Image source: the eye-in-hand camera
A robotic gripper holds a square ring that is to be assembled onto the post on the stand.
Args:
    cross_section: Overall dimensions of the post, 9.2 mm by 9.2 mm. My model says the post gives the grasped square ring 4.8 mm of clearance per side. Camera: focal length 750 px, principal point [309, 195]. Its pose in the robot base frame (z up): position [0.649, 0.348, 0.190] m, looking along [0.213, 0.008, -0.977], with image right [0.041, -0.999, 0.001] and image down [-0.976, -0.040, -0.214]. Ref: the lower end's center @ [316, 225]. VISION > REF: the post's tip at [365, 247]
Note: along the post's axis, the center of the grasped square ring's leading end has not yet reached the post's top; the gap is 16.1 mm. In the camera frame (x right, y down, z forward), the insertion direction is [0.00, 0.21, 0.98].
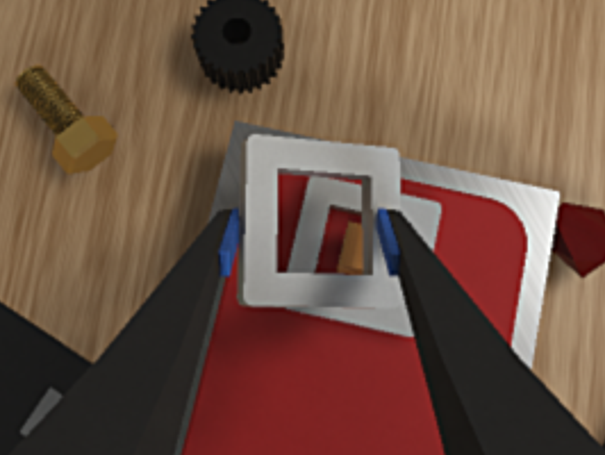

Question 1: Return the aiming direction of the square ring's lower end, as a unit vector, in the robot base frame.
[0.03, 0.35, -0.94]
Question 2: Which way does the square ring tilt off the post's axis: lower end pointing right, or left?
left
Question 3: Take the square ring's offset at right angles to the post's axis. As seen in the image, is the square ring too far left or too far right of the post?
Too far left
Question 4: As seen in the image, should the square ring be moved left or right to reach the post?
Right
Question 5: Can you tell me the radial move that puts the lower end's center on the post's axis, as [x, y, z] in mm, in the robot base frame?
[-1.4, -10.5, 0.0]
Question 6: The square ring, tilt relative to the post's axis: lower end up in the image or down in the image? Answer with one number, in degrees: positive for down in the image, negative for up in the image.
-3
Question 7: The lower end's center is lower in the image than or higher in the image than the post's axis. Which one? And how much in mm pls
higher, 1.8 mm
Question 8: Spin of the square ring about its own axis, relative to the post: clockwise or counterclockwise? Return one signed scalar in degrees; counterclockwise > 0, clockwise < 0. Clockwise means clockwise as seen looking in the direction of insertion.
13
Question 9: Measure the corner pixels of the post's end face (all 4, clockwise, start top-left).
[348, 221], [391, 231], [382, 273], [339, 263]
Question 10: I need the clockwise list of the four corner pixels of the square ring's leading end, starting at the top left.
[240, 139], [388, 153], [390, 308], [236, 305]
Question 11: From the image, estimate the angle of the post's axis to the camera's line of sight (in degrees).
9°
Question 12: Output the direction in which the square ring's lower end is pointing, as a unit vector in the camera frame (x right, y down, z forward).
[-0.35, 0.15, 0.92]
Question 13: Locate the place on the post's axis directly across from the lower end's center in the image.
[371, 235]
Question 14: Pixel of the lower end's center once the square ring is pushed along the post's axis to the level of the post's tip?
[315, 238]
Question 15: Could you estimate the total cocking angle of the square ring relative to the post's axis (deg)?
21°
